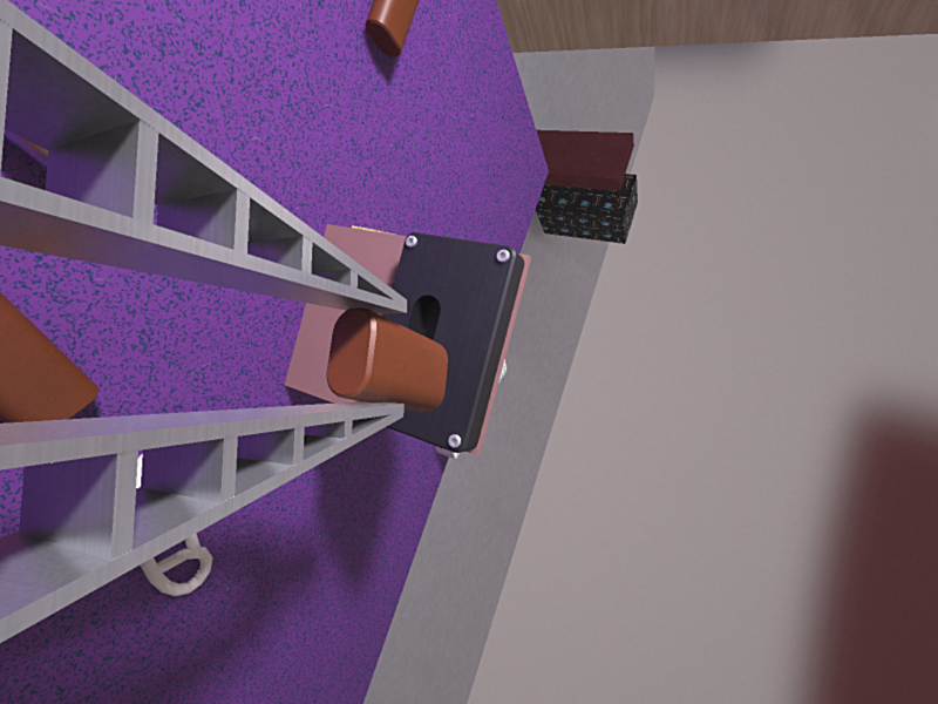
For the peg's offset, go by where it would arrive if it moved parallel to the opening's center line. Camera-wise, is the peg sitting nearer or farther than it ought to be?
nearer

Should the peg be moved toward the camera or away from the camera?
away from the camera

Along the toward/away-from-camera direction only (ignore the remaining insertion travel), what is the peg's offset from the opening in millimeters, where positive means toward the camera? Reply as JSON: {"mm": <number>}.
{"mm": 32}

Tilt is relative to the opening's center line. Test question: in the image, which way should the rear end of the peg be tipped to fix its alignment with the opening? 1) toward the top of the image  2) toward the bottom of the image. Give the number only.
2

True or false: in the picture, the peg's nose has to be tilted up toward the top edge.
True

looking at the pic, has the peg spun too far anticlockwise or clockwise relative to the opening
anticlockwise

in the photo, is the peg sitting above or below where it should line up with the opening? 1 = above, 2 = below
2

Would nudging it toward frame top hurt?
No

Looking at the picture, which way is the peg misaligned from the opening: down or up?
Down
